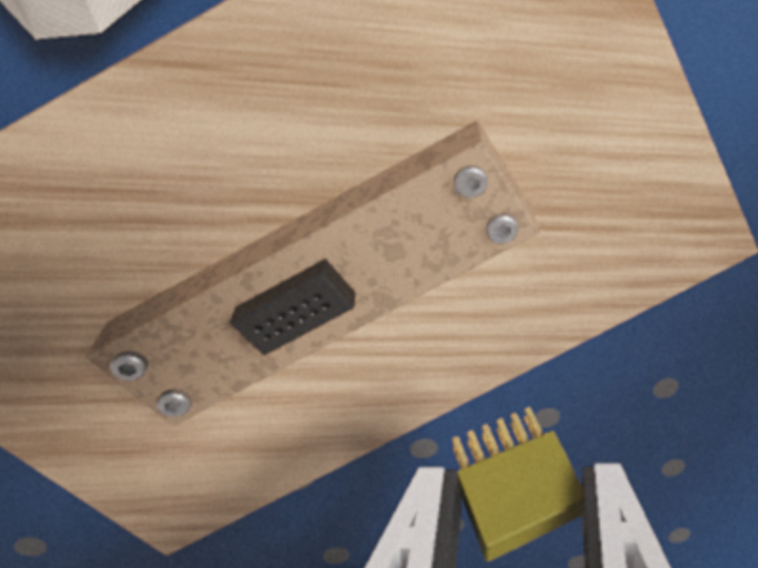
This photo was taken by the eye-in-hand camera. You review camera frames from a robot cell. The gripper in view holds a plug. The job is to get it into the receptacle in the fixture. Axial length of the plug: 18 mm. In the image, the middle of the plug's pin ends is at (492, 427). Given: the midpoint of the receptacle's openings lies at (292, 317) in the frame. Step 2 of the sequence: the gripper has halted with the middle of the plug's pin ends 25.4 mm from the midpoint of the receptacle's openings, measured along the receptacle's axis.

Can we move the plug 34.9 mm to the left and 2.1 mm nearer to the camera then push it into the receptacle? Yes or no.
No. Tilt the plug's tail end 18° to the left and 12° nearer to the camera, pivoting on its leading end. Roll it 27° anticlockwise, as seen from its tail end. Then make that move, and slide it straight in.
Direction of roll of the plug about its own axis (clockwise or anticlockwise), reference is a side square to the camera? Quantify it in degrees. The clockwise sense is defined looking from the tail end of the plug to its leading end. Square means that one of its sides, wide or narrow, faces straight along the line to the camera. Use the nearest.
clockwise, 13°
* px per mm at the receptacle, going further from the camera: 4.3
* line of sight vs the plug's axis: 64°
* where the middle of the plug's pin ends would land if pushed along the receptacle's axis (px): (479, 327)
